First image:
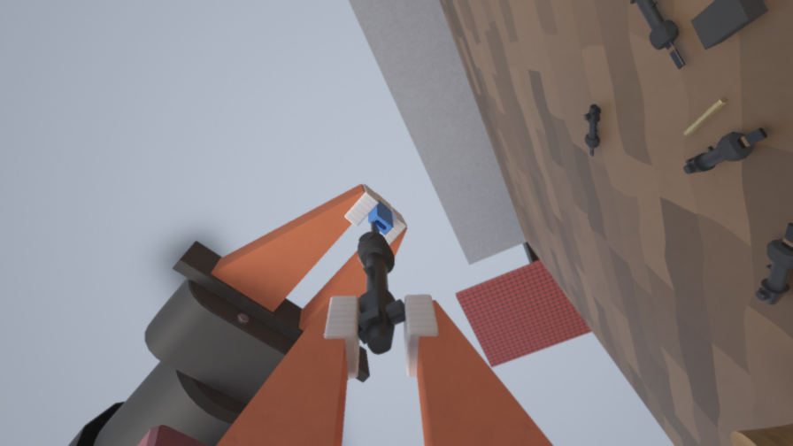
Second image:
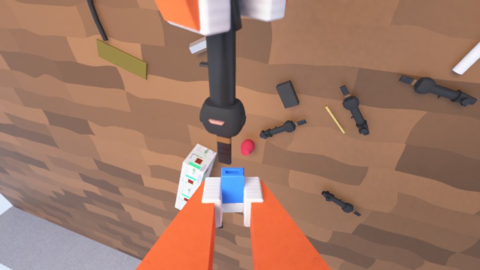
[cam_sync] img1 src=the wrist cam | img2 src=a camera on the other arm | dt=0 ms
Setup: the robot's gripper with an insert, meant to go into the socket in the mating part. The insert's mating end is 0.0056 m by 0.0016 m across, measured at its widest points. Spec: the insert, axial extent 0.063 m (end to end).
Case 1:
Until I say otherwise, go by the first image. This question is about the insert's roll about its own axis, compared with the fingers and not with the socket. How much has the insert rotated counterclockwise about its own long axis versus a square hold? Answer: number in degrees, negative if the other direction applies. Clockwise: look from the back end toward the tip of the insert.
+26

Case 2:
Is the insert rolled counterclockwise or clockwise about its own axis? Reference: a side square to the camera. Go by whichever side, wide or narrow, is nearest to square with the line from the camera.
counterclockwise

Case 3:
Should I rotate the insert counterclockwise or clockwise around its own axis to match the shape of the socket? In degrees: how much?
20° counterclockwise

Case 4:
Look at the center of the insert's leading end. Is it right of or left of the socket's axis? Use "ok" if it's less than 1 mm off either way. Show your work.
Tip at (375, 226), socket at (381, 225)
Gap along the axis ≈ 5.3 mm
Pushed straight in, it lands at (375, 220)
Its miss has a component of 5.6 px left
Scale that way ≈ 2.46 px/mm
Offset = 5.6 / 2.46 = 2.3 mm
Answer: left

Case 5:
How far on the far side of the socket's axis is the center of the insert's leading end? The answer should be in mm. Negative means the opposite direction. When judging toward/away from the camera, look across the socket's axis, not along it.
-2.1

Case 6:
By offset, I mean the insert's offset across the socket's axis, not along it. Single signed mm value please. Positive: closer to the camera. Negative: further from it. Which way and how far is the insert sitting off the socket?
2.1
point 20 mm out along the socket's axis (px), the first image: (382, 249)
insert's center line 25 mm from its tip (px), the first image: (376, 260)
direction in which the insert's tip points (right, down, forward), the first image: [-0.07, -0.44, 0.89]
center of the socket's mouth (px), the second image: (232, 171)
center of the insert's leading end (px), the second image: (224, 162)
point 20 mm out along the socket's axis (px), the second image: (232, 131)
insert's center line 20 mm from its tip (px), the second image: (223, 118)
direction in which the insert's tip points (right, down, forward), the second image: [-0.02, 0.80, 0.59]
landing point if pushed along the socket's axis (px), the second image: (225, 171)
